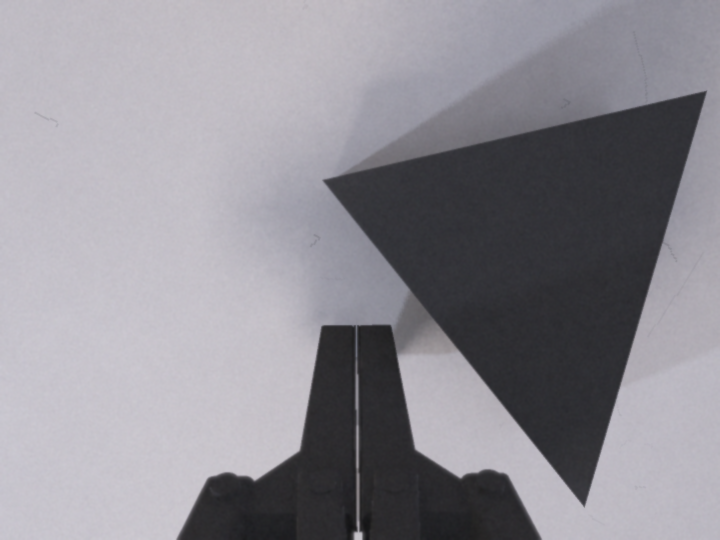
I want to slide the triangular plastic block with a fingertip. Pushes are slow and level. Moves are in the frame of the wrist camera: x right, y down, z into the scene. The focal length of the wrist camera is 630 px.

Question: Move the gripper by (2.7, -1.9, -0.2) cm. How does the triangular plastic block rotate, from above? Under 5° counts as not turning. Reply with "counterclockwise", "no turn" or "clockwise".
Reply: no turn
